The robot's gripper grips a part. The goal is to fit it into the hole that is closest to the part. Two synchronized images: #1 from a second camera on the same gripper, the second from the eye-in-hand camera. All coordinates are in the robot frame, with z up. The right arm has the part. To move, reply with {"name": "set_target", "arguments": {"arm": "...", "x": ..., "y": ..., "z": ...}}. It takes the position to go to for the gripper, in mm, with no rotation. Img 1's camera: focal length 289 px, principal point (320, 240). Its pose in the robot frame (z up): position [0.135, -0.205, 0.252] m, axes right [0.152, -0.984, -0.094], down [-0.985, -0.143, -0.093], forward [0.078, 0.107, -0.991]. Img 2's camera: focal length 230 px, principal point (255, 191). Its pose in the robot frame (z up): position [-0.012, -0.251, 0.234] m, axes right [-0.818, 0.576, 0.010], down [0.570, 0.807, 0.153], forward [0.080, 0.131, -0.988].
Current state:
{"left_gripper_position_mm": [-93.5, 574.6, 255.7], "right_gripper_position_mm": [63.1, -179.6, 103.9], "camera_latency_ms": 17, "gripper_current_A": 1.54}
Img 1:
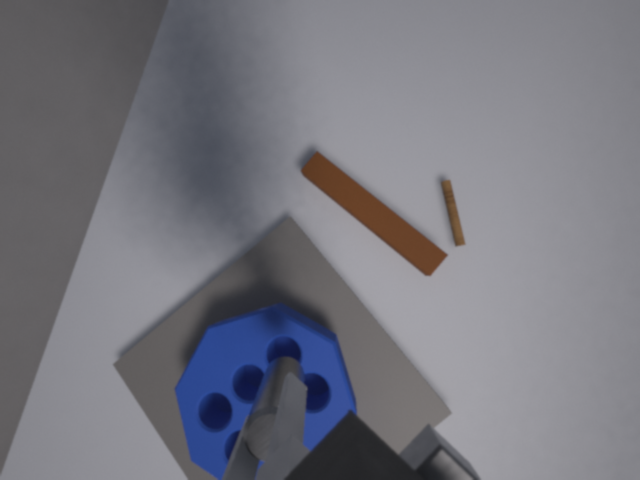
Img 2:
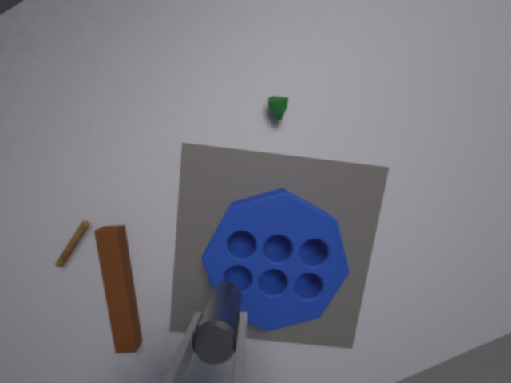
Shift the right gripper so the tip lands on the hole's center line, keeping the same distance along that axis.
{"name": "set_target", "arguments": {"arm": "right", "x": 62.7, "y": -170.1, "z": 103.9}}

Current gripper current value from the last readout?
1.54 A
